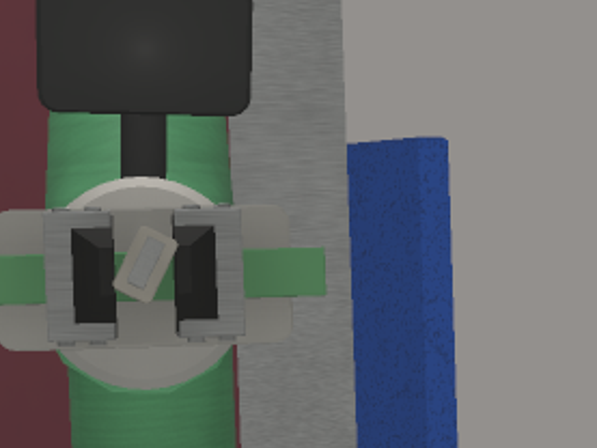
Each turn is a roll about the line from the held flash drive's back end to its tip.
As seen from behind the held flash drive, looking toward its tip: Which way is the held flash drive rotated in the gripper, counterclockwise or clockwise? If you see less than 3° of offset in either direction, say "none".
counterclockwise
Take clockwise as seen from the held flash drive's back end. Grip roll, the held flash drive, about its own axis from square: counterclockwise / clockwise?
counterclockwise
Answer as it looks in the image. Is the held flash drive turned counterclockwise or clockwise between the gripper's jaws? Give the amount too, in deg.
27° clockwise
